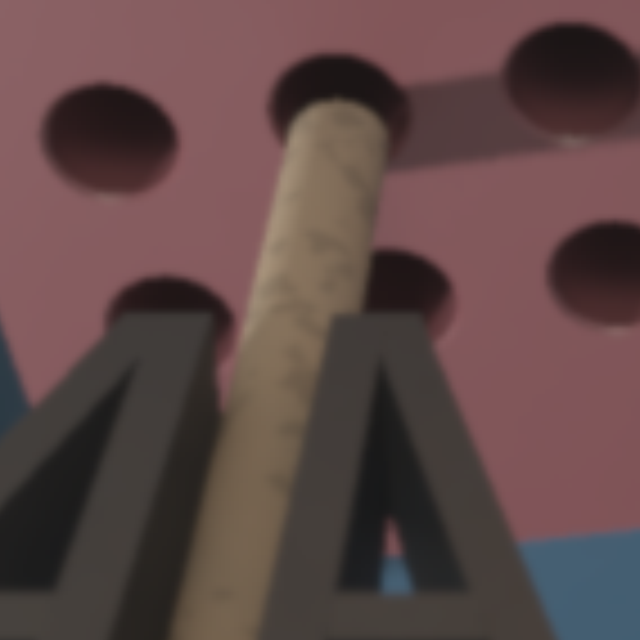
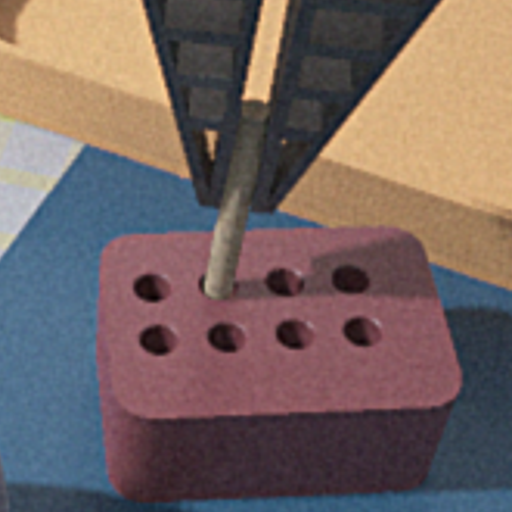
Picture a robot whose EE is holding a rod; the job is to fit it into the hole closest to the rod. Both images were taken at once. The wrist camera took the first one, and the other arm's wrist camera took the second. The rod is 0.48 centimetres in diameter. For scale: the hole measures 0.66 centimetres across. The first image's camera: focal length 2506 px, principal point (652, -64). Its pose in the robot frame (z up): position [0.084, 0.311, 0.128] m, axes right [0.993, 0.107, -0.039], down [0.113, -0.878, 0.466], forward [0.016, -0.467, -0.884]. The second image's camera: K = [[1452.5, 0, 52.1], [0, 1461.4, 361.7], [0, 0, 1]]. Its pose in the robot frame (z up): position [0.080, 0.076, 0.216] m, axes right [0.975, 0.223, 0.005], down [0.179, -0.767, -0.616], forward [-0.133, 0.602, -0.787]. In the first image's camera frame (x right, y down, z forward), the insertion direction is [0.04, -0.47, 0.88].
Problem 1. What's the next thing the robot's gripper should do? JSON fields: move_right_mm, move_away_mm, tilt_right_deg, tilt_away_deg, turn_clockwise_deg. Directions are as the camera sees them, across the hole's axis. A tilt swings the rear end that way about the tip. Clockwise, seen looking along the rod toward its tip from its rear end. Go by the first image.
{"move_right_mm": -0.3, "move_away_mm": -1.4, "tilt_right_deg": -2, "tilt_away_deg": 1, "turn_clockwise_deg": 0}
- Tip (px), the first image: (339, 140)
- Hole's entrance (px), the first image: (340, 113)
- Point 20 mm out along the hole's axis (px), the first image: (268, 366)
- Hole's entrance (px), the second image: (218, 284)
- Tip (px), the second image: (218, 289)
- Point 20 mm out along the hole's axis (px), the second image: (230, 203)
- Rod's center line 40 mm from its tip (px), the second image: (253, 117)
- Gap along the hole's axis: 0.2 mm
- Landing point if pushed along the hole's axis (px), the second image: (217, 290)
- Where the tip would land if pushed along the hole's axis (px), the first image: (340, 138)
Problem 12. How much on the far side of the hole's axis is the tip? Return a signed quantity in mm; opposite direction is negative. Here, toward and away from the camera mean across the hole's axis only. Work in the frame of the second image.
-1.4
